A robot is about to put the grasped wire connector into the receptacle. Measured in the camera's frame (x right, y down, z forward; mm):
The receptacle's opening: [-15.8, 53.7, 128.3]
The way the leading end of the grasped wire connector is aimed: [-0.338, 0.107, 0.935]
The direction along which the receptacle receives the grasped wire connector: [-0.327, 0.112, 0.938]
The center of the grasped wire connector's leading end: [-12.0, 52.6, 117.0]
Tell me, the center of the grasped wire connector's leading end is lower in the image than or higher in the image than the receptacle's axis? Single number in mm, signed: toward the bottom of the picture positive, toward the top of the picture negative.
0.2
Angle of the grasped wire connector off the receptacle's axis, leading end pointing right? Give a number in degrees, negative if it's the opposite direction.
-1
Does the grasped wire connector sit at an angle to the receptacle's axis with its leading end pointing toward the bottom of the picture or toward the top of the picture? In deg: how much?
0 degrees
